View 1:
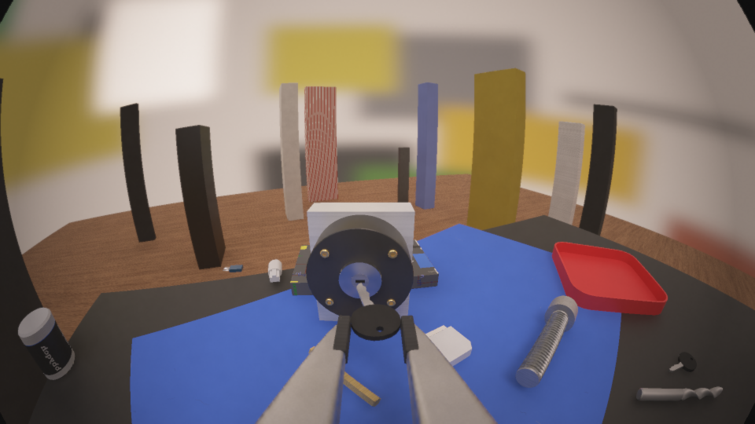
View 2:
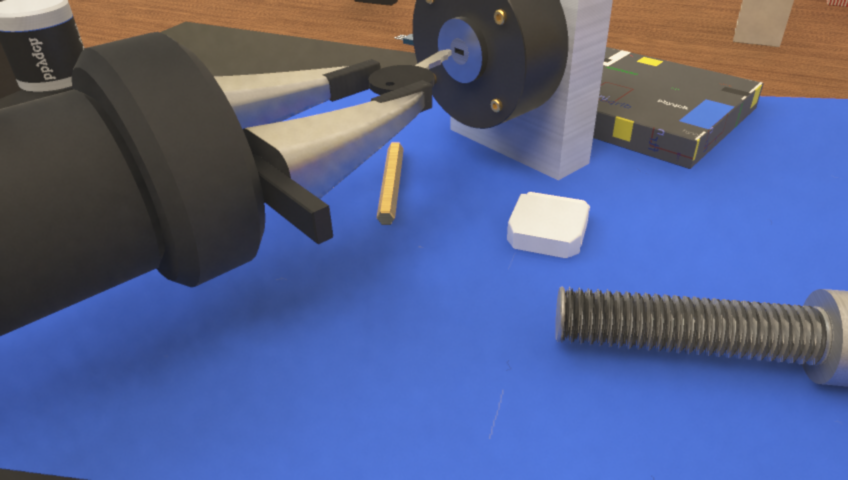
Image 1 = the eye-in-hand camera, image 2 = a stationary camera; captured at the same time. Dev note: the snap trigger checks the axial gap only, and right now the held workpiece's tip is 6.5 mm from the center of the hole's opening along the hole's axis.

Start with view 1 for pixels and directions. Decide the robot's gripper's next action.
Tilt the held workpiece's tail end 15° to the left, pivoting on its tip. Shift the held workpiece 1.5 mm further from the camera. Then push it straight in.
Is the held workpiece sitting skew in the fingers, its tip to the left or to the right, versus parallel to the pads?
Left
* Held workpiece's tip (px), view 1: (360, 284)
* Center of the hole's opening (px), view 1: (360, 281)
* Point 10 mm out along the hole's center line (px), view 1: (359, 289)
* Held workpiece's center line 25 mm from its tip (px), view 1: (369, 307)
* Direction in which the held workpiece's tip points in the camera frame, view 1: [-0.27, -0.32, 0.91]
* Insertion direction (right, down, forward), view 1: [0.00, -0.32, 0.95]
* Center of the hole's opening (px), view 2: (459, 51)
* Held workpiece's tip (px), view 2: (449, 52)
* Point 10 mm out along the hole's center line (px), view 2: (443, 56)
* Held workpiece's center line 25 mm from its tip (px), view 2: (418, 70)
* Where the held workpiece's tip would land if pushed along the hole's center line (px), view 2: (460, 48)
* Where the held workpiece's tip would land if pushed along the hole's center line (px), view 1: (360, 279)
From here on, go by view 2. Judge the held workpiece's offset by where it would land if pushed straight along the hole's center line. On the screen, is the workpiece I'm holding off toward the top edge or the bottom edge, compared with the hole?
top
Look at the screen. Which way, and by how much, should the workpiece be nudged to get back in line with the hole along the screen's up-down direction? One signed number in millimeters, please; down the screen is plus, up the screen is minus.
+1.1 mm
